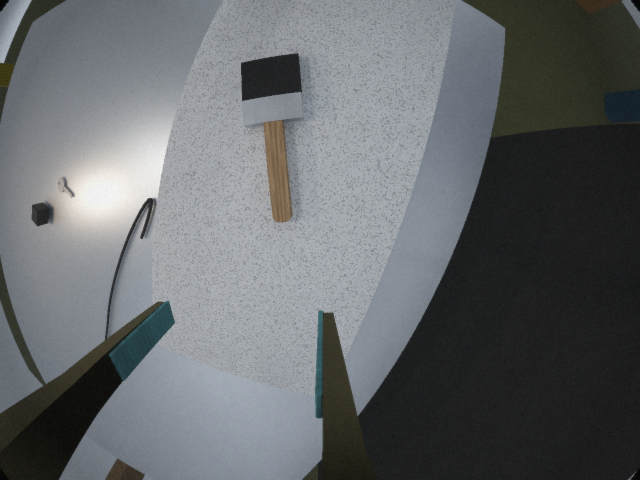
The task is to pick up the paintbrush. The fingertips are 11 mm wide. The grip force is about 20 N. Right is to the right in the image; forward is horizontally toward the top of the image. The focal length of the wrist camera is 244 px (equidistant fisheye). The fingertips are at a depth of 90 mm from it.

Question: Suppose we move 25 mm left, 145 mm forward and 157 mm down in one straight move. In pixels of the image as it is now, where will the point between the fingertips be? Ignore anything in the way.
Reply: [263, 89]

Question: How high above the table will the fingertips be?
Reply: 5 mm

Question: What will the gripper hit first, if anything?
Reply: The paintbrush

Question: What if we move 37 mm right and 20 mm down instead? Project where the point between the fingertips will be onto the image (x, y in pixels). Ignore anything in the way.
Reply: [330, 297]

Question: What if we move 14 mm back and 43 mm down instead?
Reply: [264, 299]

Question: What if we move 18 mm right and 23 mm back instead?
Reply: [286, 365]

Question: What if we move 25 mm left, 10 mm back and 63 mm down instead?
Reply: [234, 277]

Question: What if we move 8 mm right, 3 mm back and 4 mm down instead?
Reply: [258, 321]

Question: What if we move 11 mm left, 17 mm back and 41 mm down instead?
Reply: [245, 304]

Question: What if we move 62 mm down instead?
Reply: [269, 264]

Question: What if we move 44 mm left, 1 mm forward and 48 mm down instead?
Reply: [196, 269]
